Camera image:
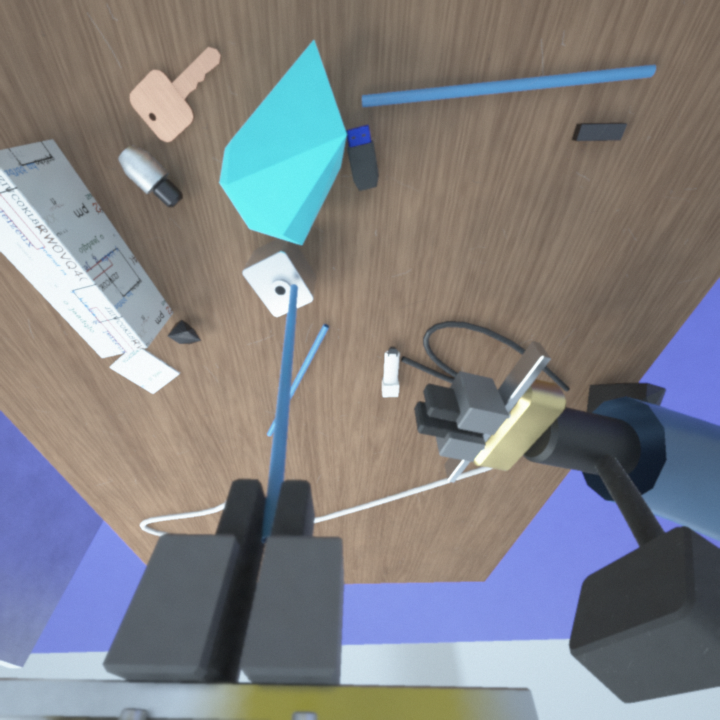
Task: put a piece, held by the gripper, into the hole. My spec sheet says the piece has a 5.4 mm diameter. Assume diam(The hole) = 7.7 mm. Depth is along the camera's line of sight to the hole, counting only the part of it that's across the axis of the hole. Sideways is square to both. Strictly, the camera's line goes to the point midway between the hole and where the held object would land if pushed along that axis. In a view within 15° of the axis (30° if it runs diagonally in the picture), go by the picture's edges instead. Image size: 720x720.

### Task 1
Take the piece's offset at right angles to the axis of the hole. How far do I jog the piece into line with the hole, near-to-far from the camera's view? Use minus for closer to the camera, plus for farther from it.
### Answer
+7.3 mm

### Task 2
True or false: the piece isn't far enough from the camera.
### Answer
True

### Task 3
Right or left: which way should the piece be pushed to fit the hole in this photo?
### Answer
It should be pushed to the left.

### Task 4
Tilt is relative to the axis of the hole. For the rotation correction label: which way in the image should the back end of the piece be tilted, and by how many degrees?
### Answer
Left, 4°

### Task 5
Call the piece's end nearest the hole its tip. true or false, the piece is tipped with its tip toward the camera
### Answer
false

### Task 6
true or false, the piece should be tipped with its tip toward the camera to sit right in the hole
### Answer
true

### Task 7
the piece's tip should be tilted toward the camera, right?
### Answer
yes
